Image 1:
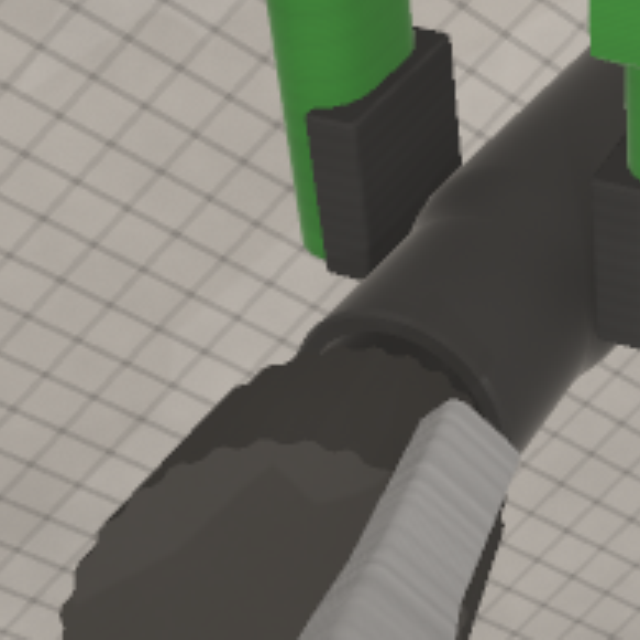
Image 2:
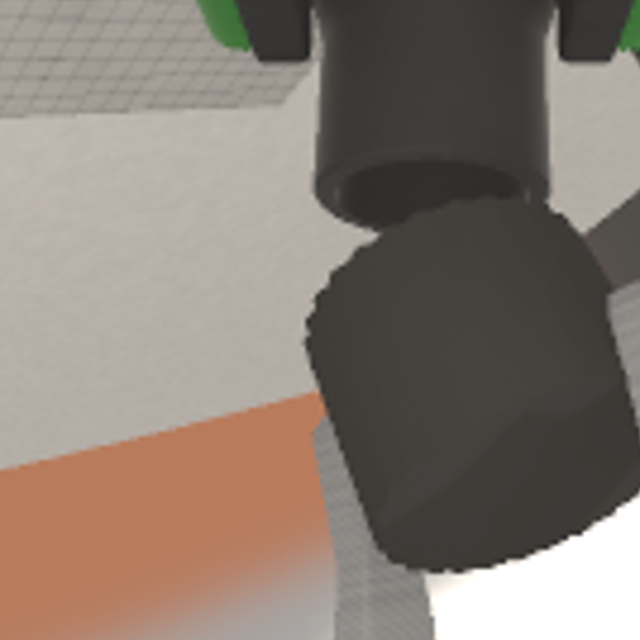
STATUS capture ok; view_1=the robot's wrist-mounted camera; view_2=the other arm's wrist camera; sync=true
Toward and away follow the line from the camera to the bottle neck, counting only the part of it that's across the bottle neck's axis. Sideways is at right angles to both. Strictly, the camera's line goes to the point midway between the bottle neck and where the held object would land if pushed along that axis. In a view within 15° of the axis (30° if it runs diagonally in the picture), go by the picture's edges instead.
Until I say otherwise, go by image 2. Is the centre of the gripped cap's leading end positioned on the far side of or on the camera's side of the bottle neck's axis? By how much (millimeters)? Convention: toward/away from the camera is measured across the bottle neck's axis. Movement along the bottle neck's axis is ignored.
0.0 mm

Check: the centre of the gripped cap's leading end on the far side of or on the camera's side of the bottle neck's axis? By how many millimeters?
0.0 mm

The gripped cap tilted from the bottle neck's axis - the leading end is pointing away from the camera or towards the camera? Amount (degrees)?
Away, 23°

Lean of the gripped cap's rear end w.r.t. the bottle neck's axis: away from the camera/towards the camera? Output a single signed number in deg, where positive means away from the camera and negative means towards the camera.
-23

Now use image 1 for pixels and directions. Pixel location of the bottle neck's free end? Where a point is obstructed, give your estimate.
(397,417)

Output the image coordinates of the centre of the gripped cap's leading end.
(340,508)

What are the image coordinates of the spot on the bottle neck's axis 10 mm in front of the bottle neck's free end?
(341,481)

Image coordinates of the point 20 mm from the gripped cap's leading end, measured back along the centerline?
(282,606)

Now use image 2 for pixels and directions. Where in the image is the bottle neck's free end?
(431,199)

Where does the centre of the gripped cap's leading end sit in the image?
(449,307)

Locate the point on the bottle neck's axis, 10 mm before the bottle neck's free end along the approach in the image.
(430,280)

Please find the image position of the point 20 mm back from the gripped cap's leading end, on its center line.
(517,447)

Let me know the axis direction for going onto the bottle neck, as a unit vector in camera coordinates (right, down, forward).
[0.01, -0.90, 0.44]

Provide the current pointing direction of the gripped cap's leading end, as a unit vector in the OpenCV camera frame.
[-0.34, -0.61, 0.72]

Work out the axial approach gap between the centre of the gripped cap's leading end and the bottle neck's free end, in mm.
13.1 mm

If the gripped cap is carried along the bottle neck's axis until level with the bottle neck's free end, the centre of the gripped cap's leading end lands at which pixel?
(449,199)

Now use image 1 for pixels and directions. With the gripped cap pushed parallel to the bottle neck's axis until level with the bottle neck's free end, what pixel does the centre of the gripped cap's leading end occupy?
(413,421)

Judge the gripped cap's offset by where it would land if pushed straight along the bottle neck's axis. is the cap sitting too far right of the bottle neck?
yes

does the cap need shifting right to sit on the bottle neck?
no

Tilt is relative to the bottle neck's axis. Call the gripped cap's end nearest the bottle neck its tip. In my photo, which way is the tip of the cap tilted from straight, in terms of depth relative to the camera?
Away from the camera

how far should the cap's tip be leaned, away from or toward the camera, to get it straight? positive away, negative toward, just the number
-30°
